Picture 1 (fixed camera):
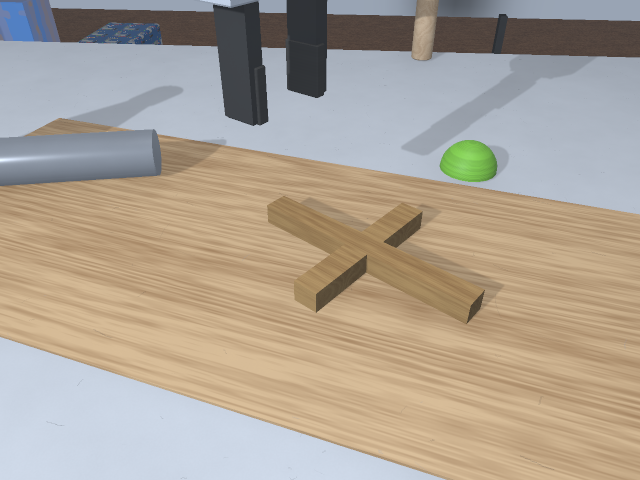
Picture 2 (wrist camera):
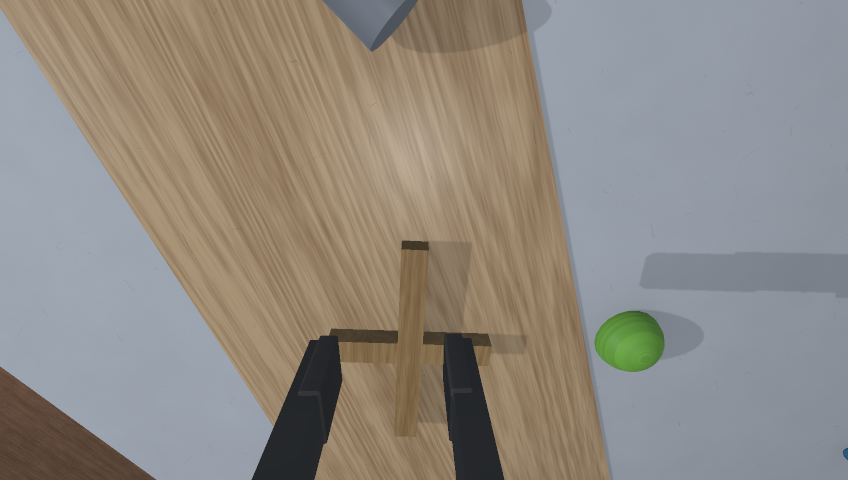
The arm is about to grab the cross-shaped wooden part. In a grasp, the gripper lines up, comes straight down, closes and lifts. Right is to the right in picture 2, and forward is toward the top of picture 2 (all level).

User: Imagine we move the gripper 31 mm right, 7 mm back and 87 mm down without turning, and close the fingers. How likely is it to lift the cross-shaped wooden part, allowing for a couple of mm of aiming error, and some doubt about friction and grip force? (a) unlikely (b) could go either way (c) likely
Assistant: a
